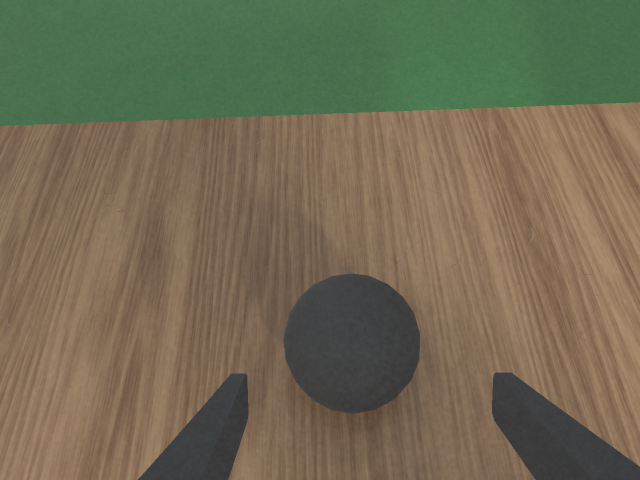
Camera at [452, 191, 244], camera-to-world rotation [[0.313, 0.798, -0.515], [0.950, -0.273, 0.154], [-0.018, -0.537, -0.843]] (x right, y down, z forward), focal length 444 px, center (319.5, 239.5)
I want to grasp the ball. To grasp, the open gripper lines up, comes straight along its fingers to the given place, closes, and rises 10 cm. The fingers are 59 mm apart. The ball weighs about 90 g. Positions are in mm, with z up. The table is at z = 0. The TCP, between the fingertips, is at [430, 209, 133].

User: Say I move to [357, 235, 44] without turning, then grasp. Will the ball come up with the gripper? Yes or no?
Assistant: No

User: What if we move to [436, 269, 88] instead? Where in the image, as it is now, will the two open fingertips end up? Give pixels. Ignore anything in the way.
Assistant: [443, 387] and [617, 386]

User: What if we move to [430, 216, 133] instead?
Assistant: [277, 384] and [519, 383]

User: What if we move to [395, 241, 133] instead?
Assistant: [329, 241] and [530, 239]

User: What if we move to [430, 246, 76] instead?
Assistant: [373, 398] and [536, 398]

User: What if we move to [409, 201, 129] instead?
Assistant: [205, 333] and [423, 332]

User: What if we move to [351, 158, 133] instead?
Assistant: [35, 203] and [221, 201]

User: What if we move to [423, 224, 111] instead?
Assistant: [304, 371] and [504, 371]
